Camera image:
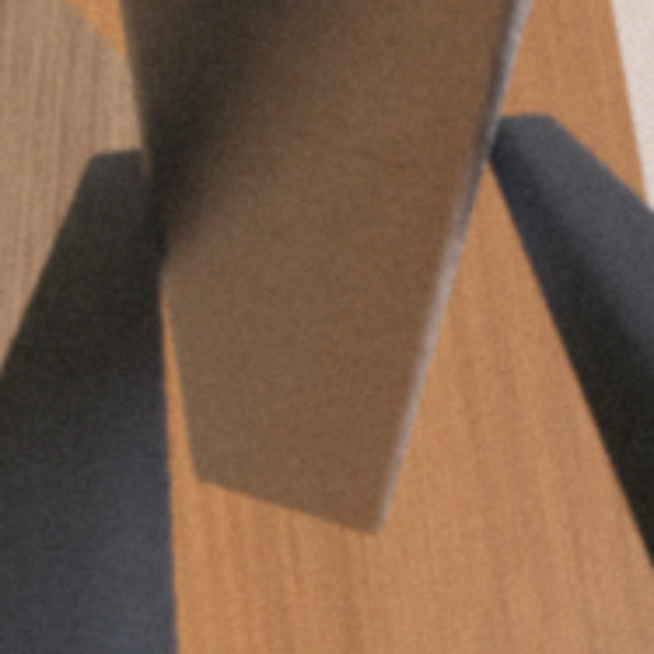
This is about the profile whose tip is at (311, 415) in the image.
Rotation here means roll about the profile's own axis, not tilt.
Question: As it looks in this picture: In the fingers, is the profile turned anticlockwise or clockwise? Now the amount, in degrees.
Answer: 22 degrees clockwise
